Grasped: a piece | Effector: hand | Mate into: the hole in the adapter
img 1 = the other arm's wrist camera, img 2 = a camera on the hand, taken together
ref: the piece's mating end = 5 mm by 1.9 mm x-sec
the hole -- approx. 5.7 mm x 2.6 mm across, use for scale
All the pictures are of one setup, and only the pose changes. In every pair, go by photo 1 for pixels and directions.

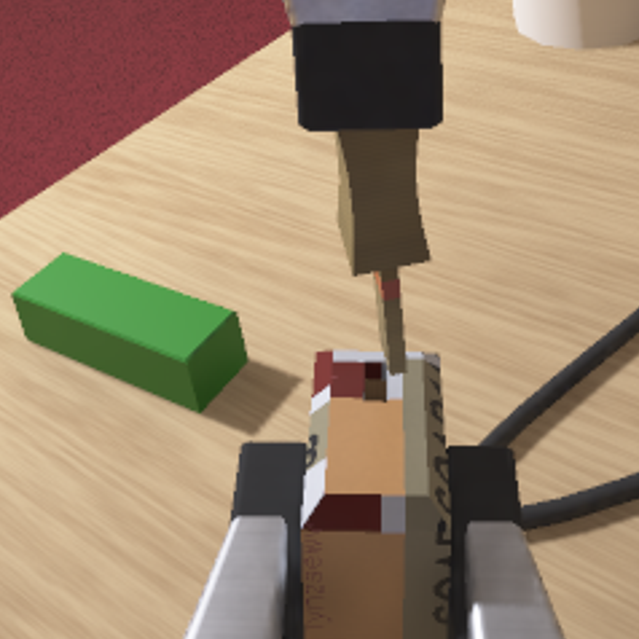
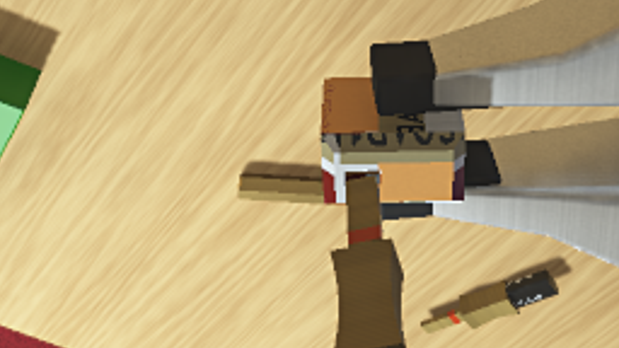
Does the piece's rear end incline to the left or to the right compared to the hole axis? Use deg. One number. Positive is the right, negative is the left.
-5
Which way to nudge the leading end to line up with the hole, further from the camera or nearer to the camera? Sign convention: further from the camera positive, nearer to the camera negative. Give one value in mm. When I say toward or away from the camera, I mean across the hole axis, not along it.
0
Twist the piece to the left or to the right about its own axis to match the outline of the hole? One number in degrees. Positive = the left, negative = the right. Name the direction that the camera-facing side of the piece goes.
12
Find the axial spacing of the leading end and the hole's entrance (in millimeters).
3 mm

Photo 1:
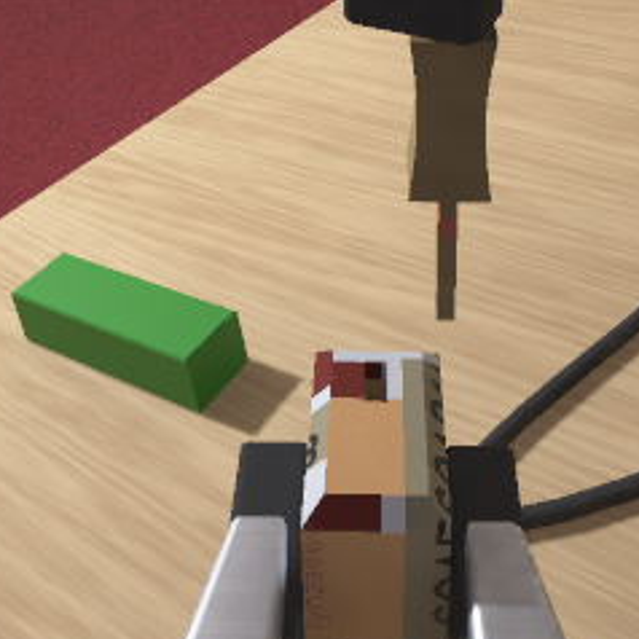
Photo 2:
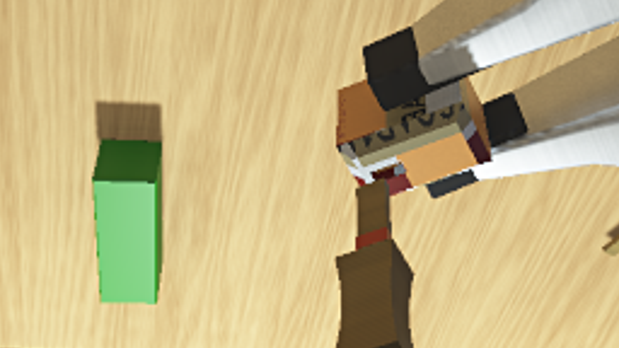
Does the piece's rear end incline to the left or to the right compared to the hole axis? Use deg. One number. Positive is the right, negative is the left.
-1
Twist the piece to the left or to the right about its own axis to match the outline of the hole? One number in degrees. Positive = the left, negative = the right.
0
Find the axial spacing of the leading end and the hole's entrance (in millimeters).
10 mm

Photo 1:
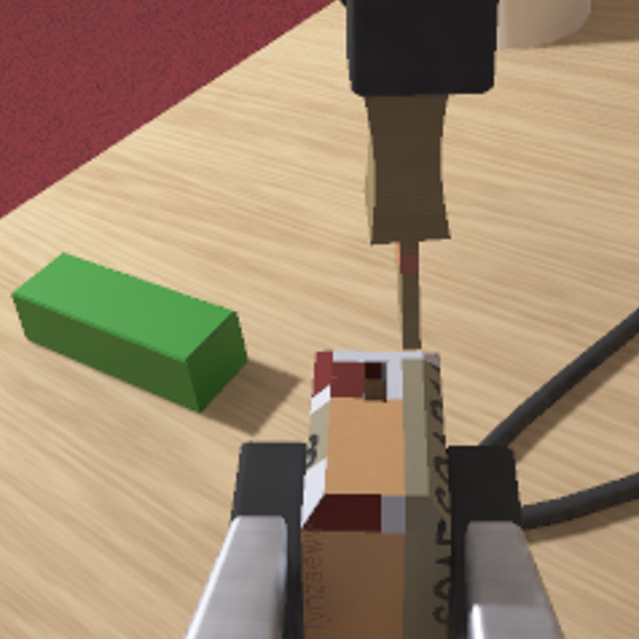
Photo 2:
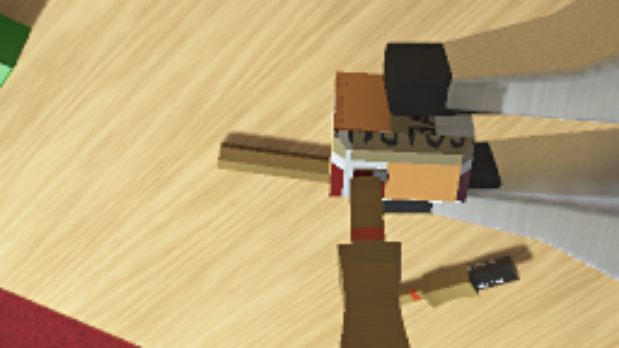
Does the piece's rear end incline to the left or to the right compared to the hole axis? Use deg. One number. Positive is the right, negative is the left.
-2
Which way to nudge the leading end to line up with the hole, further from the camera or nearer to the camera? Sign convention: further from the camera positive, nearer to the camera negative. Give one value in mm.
-1
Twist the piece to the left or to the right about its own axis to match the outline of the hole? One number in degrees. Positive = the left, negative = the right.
5
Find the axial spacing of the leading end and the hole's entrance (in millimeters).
5 mm

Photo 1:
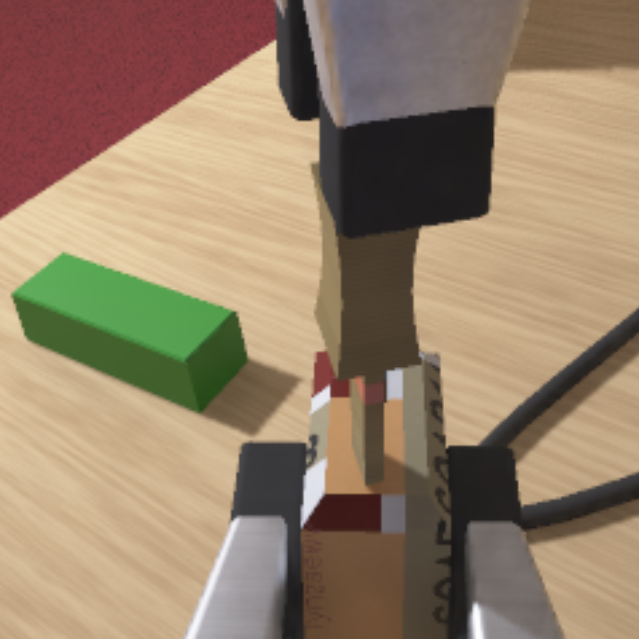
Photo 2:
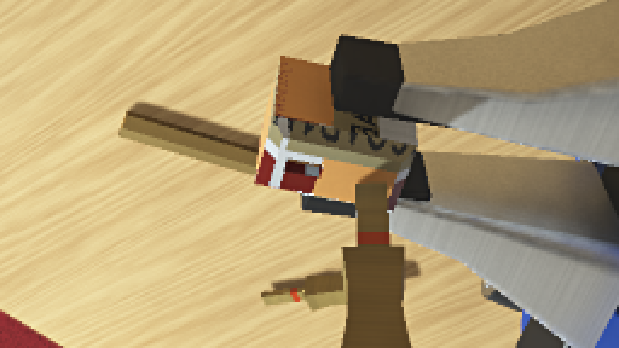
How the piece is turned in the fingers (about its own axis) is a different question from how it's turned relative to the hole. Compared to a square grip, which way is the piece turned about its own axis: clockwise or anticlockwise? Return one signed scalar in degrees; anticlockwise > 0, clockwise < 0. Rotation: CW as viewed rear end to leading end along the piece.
0
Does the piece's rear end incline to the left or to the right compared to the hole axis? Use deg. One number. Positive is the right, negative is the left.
0
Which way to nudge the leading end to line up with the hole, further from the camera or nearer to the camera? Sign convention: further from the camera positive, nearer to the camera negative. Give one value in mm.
11
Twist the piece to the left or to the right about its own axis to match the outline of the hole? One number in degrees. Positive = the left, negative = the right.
16
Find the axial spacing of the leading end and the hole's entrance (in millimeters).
0 mm
